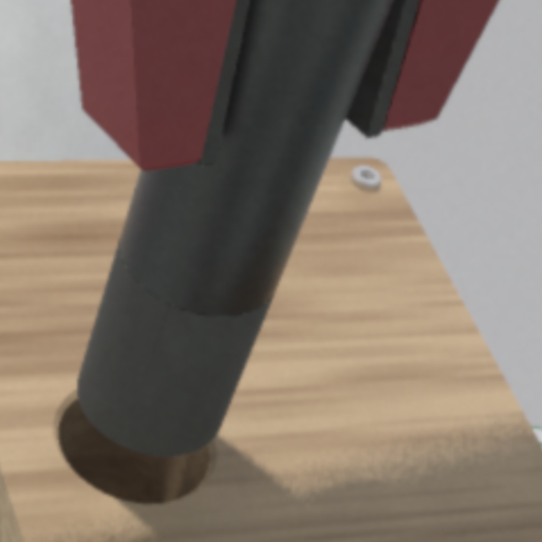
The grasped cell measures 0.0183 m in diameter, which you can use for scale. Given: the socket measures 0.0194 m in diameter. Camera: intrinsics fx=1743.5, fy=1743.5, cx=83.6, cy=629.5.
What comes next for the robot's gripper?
It's lined up and straight, so slide it straight in.
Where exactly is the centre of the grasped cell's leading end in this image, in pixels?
(149, 401)
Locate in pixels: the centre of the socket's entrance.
(135, 440)
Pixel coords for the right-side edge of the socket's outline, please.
(209, 466)
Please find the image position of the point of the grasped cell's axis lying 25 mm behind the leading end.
(205, 244)
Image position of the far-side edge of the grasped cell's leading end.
(166, 353)
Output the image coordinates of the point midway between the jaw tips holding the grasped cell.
(261, 125)
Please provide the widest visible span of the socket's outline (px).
156
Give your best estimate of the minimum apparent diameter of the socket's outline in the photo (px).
111
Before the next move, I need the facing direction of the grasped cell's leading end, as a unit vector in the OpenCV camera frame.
[-0.21, 0.59, 0.78]
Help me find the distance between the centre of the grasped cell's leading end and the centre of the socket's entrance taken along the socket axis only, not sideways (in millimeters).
7.1
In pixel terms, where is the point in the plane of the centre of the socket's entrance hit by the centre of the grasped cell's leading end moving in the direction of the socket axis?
(136, 440)
